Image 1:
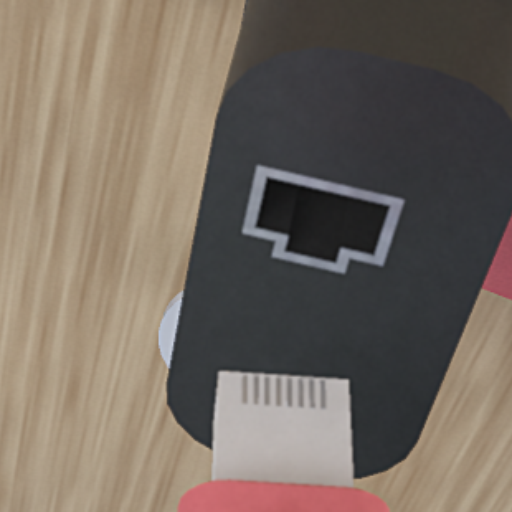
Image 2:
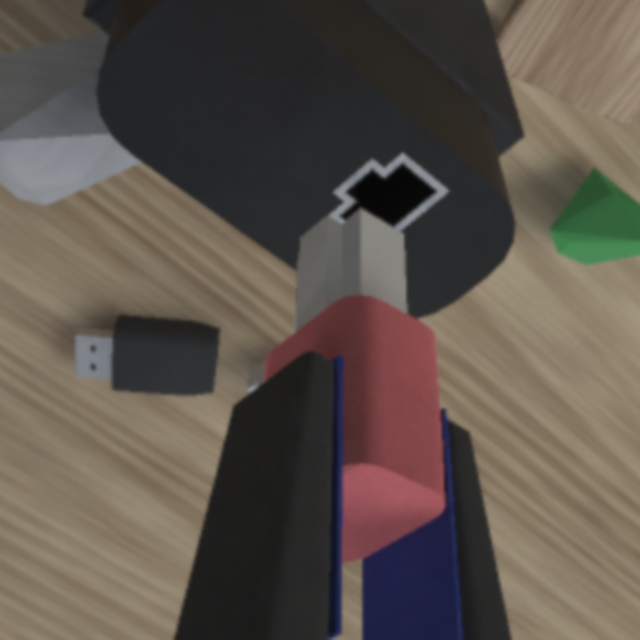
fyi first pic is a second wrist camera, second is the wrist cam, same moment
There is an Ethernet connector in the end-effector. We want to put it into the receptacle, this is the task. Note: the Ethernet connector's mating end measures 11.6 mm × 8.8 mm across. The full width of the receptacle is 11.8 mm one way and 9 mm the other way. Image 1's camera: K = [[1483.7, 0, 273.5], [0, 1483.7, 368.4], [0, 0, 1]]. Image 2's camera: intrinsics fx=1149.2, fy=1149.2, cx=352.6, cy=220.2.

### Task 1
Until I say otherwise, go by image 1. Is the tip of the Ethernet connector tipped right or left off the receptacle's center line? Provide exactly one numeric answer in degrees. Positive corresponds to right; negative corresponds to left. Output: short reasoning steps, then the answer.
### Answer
Tip at (280,398)
10 mm back along its center line: (280,483)
If it were straight, that would be at (263,486)
The difference has a component of 16.5 px right
At about 11.53 px/mm, that's 16.5 / 11.53 = 1.4 mm
Its tail end leans asin(1.4 / 10) = 8° that way, so its tip points left
So: -8

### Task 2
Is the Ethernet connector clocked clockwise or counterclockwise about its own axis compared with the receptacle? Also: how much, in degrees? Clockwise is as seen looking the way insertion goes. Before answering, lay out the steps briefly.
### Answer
Across its tip, its midline runs from (216,394) to (343,402)
Matched to the receptacle, that would run from (217,391) to (342,406)
So it's rolled about 5° counterclockwise
So: Counterclockwise, 5 deg

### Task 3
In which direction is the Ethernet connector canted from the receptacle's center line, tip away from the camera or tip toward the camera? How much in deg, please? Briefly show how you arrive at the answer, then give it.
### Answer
If it were straight, the Ethernet connector would be seen about 51° from end-on
It's seen about 47° from end-on
Its tail end leans 51 - 47 = 4° toward the camera, so its tip points away from the camera
So: Away, 4 deg

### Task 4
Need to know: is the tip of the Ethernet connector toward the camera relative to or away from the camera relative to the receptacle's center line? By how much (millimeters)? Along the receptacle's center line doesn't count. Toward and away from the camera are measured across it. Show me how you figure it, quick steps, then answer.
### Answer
Image 1: tip at (280,398), receptacle at (321,216)
Image 2: tip at (349,245), receptacle at (388,203)
Let g be the gap along the axis, d the offset away from image 1's camera, and s the offset to the right in image 1
s ≈ -0.6 mm
In image 1 it looks 16.9 mm out along the axis: 0.69 g + 0.73 d = 16.9
In image 2 it looks 4.5 mm out along the axis: 0.6 g - 0.59 d + 0.54 s = 4.5
Solving: g = 16.0 mm, d = 8.1 mm
So: Away, 8.1 mm

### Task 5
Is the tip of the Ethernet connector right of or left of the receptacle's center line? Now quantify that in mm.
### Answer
Left, 0.6 mm

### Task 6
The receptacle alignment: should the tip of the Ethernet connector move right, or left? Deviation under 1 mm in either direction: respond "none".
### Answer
none
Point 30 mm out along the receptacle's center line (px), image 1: (273,468)
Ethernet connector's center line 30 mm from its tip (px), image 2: (349,466)
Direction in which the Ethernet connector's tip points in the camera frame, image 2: [0.00, -0.72, 0.69]
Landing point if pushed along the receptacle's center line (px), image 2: (344,168)
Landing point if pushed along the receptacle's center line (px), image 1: (304,274)
